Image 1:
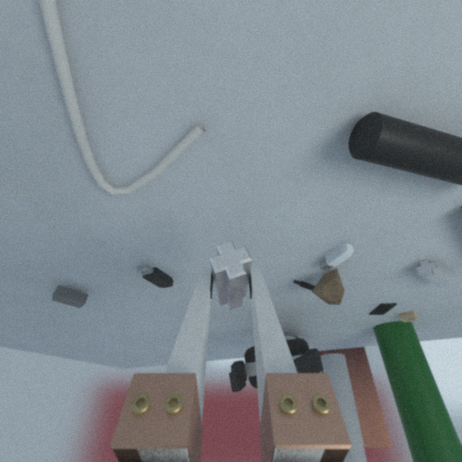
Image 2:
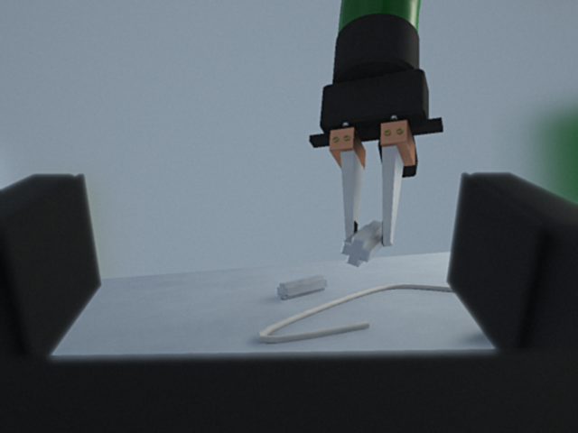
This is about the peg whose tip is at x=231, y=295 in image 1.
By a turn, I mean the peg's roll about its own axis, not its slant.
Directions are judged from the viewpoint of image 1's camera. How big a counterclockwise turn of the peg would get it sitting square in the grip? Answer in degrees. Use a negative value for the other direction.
-20.7

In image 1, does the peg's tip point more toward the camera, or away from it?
away
